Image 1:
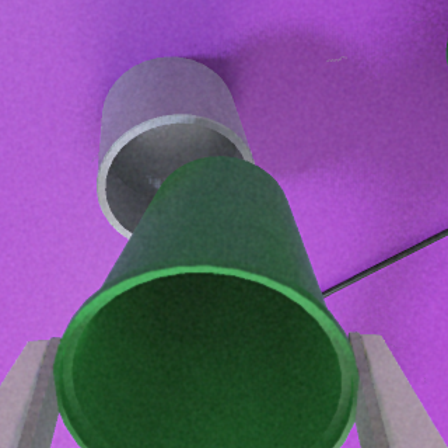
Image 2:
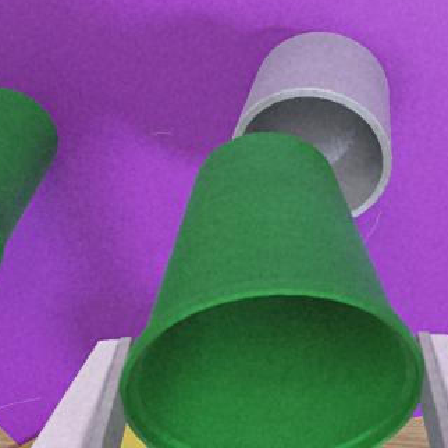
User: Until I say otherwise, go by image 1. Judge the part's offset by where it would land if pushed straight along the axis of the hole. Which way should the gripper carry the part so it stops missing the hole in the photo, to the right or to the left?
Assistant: It should carry it to the left.
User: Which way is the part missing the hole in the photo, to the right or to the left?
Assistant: It's missing it to the right.
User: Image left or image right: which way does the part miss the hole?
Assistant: Image right
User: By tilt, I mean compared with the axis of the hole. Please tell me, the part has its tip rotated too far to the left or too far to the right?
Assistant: Too far to the right.
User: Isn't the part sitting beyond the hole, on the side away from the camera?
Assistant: Yes
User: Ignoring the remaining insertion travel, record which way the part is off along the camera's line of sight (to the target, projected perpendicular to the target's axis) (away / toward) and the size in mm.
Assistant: Away, 1.5 mm
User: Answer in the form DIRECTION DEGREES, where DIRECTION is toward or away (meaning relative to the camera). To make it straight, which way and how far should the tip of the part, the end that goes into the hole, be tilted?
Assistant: toward 6
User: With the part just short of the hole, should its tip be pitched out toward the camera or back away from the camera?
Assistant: Out toward the camera
